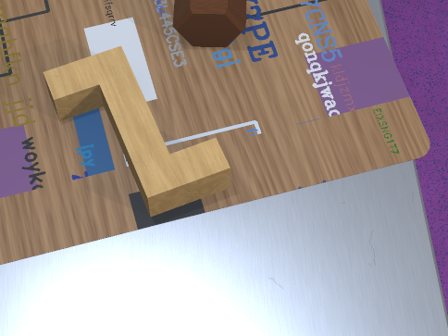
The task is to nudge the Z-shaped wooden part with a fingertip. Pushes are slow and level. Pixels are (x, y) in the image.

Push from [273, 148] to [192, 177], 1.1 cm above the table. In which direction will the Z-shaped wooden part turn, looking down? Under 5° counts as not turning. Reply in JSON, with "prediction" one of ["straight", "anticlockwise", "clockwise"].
{"prediction": "clockwise"}
